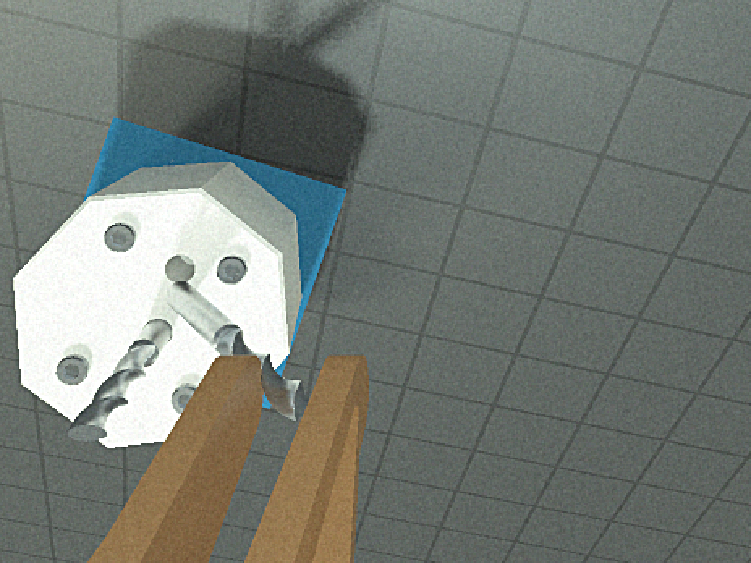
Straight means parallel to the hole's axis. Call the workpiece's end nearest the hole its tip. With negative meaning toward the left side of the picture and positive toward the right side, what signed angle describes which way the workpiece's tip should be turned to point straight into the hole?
+25°

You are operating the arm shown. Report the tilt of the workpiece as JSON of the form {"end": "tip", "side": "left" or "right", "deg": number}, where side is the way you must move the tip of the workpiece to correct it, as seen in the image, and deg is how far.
{"end": "tip", "side": "right", "deg": 25}

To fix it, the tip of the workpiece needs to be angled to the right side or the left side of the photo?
It needs to be angled to the right side.

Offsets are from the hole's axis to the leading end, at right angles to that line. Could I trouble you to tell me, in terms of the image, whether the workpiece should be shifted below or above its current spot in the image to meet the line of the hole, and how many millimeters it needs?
Above, 4 mm

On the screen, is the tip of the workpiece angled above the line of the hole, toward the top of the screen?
Yes
